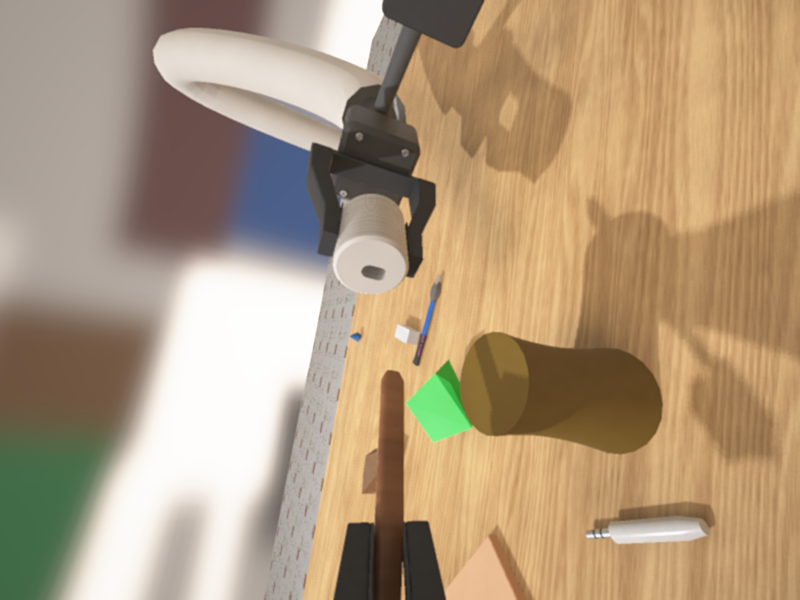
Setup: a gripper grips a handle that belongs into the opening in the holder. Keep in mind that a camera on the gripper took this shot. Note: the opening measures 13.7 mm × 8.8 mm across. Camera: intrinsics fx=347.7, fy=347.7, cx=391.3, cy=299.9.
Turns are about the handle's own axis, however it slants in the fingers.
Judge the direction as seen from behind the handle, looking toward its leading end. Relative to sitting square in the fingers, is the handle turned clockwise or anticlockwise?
Clockwise
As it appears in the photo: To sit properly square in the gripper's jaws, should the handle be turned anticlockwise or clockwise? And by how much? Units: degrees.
20° anticlockwise
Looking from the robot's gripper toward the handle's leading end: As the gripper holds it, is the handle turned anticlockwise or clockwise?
Clockwise
